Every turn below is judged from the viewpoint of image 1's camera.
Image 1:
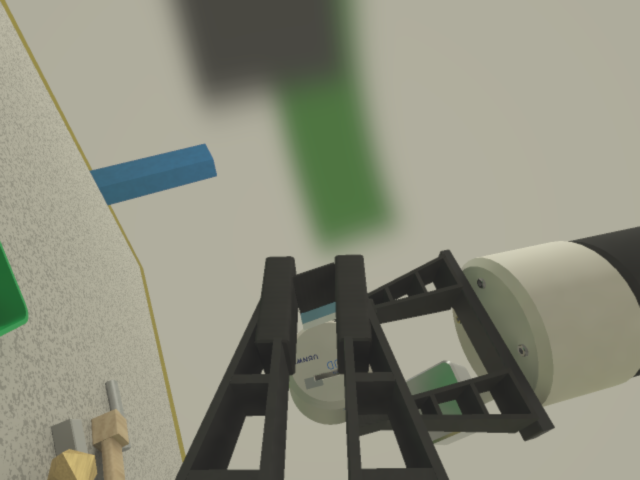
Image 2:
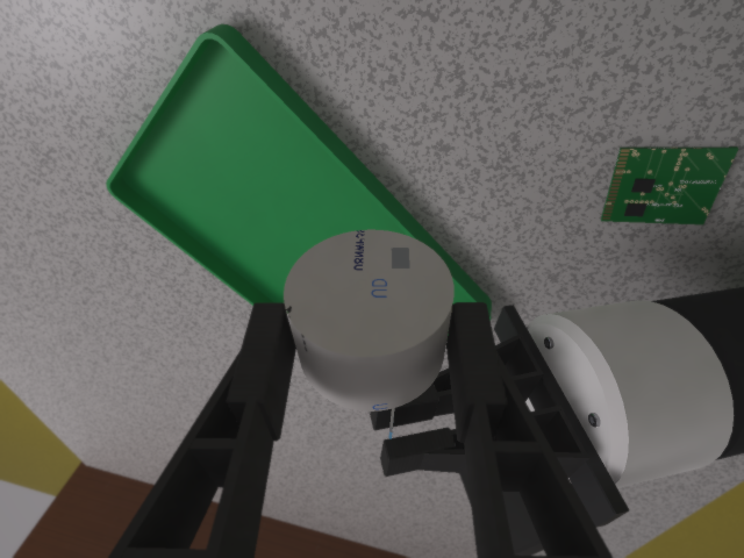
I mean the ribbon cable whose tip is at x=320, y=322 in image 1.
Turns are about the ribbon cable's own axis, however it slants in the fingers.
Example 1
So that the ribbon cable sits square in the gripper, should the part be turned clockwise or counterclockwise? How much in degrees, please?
Clockwise, 20°
